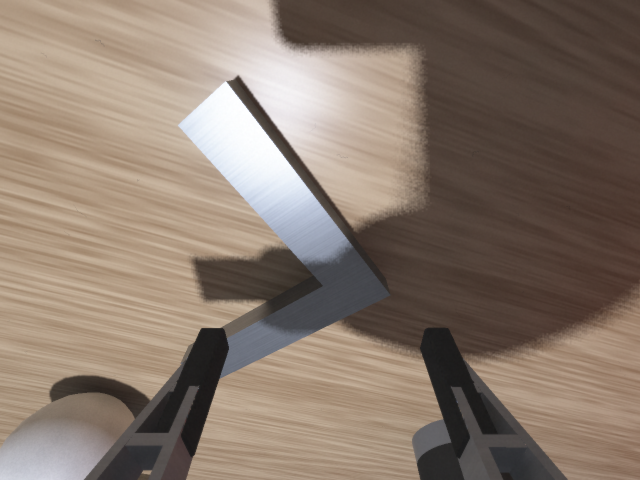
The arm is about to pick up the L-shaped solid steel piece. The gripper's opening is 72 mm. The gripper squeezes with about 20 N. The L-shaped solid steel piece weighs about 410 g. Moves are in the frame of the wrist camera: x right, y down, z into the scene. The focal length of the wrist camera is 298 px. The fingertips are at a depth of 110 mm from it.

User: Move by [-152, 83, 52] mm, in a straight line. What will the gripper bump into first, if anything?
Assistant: The ball
